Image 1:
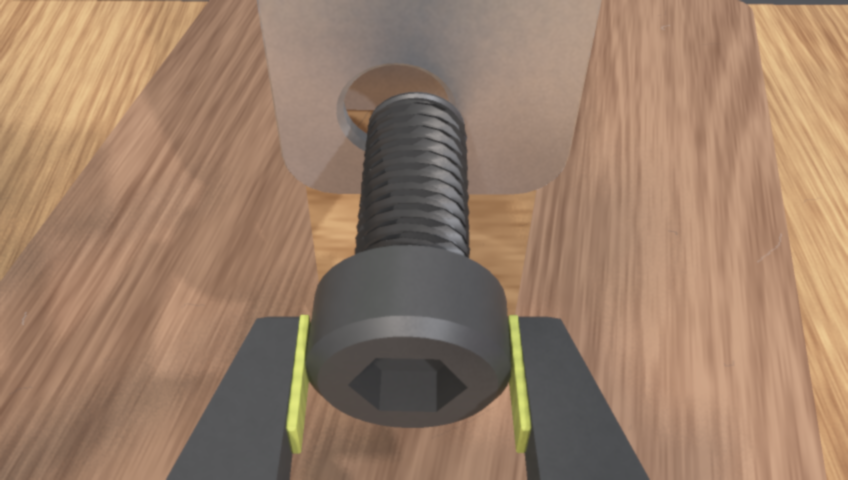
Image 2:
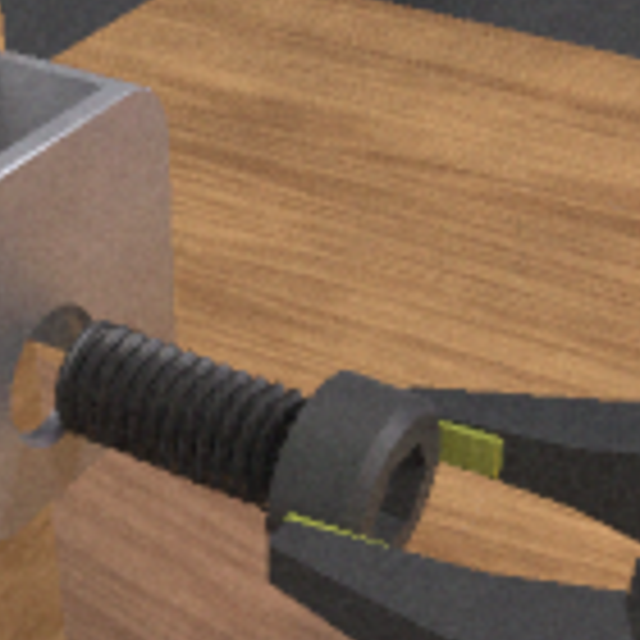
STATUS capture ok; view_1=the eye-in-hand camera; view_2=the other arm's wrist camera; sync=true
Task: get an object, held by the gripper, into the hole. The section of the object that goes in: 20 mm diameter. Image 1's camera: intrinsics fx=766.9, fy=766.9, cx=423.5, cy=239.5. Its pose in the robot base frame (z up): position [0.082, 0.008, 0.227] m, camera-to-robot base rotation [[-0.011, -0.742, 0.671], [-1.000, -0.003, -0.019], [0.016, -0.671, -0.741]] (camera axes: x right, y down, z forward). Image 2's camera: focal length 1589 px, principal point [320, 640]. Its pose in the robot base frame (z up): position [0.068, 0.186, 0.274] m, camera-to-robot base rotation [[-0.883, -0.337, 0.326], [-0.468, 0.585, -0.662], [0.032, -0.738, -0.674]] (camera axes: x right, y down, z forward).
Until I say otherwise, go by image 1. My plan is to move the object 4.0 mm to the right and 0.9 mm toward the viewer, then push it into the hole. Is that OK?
Not yet. That move goes the wrong way. Move the object 4.0 mm to the left and 0.9 mm toward the viewer. Then guide it straight in.
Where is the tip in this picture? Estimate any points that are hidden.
[416, 128]
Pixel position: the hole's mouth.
[396, 113]
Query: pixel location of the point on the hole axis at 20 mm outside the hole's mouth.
[395, 183]
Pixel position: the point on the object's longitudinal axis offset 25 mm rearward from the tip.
[413, 222]
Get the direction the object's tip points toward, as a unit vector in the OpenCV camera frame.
[0.02, -0.76, 0.65]
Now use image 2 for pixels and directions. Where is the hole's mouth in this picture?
[55, 377]
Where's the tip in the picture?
[87, 376]
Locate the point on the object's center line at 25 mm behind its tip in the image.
[217, 426]
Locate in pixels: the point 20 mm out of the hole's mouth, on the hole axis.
[160, 412]
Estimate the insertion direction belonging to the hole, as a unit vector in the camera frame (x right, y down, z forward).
[-0.88, -0.34, 0.33]
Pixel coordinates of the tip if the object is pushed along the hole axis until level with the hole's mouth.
[70, 370]
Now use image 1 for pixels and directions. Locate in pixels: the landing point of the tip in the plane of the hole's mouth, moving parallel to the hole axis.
[416, 117]
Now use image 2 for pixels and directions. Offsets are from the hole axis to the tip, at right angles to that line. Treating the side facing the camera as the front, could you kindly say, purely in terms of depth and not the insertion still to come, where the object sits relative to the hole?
Behind it
